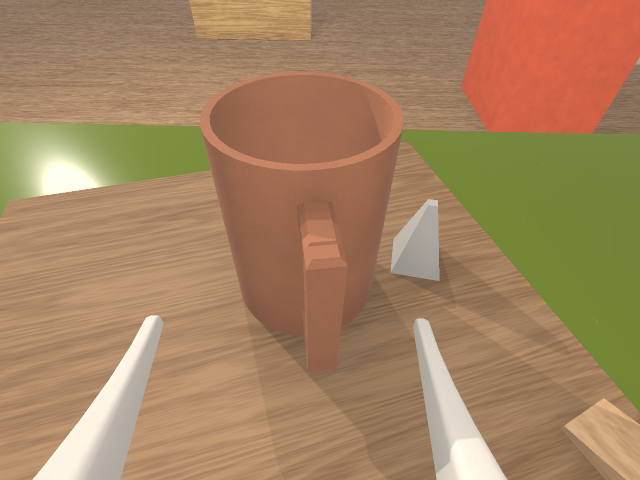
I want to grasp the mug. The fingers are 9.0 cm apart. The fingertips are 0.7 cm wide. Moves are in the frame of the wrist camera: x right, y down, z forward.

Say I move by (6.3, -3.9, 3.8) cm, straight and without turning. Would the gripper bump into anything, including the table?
Yes

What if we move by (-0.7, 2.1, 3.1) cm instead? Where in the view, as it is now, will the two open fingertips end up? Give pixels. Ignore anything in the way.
(177, 350) and (380, 352)

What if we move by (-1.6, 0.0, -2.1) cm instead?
(77, 335) and (379, 338)

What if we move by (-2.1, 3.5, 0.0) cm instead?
(103, 417) and (356, 420)

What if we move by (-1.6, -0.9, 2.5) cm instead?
(150, 285) and (362, 288)

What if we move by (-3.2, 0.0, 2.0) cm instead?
(105, 308) and (324, 311)
